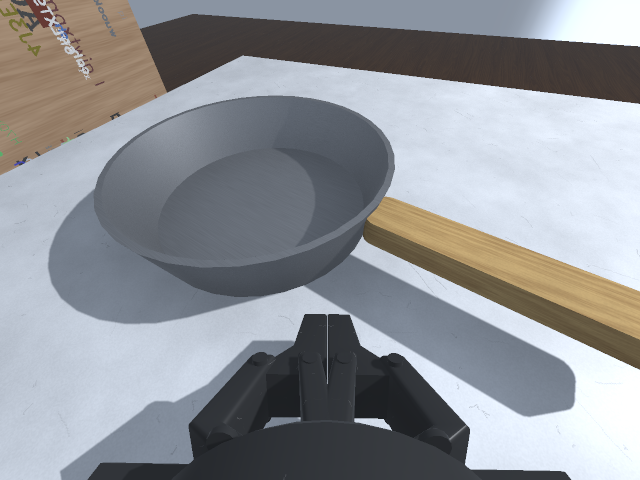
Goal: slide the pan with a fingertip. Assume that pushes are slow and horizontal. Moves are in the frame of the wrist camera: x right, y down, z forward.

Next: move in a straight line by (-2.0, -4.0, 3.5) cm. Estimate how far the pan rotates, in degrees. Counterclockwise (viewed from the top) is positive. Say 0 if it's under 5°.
0

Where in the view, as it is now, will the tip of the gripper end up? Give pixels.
(288, 237)

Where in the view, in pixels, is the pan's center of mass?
(270, 194)

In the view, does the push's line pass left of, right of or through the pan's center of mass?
Through it

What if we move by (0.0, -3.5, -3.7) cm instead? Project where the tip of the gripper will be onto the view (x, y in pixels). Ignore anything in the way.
(330, 250)

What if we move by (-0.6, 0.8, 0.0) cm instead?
(313, 350)

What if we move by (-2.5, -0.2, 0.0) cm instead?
(268, 326)
